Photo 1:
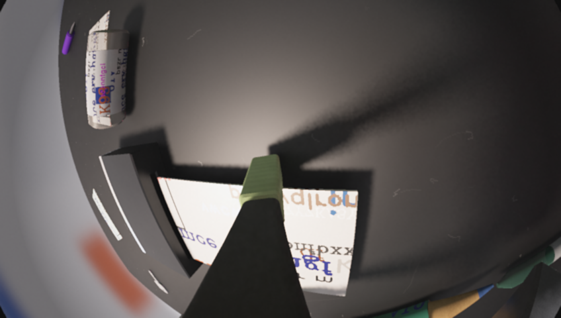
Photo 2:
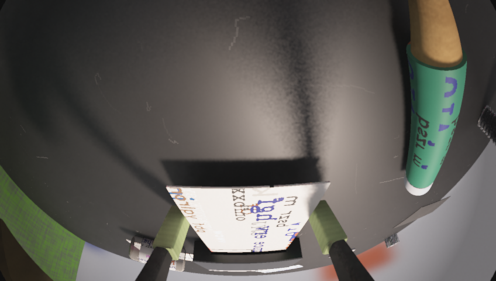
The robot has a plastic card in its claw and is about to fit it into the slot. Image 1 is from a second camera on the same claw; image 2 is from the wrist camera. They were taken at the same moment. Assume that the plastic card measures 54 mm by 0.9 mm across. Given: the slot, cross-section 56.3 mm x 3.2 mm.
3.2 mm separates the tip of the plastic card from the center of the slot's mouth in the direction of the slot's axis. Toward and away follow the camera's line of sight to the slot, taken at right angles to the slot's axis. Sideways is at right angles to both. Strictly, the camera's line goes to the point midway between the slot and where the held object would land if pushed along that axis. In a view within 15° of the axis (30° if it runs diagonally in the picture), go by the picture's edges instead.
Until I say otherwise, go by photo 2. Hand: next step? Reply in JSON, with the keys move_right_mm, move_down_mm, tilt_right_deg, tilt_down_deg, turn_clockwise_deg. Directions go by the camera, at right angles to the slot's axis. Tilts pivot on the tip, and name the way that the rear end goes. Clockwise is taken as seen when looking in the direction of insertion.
{"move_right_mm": -0.3, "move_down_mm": 0.1, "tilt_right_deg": -1, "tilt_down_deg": 1, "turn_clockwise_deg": 0}

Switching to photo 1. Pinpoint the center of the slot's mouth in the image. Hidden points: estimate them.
(172, 221)

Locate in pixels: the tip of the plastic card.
(176, 223)

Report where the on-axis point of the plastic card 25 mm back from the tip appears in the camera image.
(210, 233)

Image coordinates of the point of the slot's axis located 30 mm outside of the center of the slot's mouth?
(211, 233)

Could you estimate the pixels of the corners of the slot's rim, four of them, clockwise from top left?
(151, 175), (155, 172), (192, 256), (189, 259)

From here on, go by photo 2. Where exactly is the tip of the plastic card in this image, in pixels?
(248, 251)

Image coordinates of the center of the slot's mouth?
(248, 252)

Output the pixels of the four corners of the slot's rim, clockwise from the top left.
(210, 249), (285, 247), (286, 251), (210, 253)

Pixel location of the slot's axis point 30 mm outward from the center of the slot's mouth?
(247, 242)

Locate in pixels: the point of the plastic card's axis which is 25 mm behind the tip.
(248, 242)

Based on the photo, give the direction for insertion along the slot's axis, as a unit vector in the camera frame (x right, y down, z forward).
[0.02, 0.75, 0.66]

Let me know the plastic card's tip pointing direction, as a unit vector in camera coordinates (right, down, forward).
[0.00, 0.76, 0.65]

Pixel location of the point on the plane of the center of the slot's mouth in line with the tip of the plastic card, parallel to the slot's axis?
(248, 252)

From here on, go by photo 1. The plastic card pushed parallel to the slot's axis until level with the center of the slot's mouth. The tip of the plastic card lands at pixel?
(172, 221)
